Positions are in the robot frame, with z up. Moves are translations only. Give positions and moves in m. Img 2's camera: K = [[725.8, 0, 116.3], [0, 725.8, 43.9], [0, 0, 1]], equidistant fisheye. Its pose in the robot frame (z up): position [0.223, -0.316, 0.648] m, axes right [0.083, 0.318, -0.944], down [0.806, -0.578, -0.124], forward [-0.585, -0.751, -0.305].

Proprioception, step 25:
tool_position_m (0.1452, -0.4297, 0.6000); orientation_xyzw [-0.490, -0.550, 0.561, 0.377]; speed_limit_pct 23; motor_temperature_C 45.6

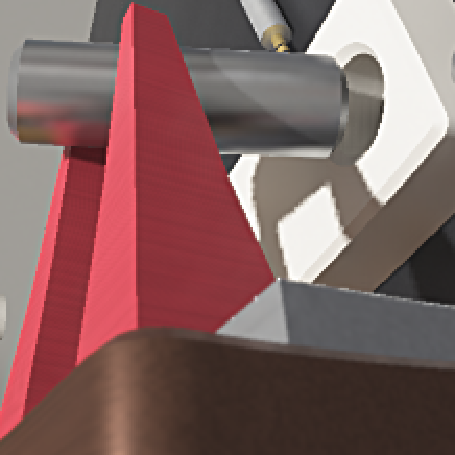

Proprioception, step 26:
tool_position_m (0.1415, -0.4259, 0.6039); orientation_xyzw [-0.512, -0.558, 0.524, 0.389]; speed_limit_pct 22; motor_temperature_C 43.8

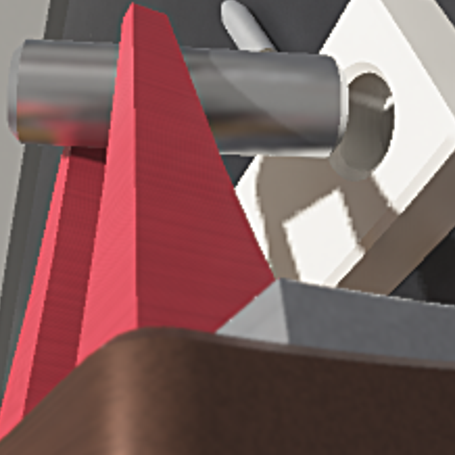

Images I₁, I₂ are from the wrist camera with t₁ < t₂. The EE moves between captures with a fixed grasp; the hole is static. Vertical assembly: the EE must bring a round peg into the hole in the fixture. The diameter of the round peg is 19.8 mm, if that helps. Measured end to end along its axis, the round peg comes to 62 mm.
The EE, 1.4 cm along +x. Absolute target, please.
(0.1555, -0.4259, 0.6039)
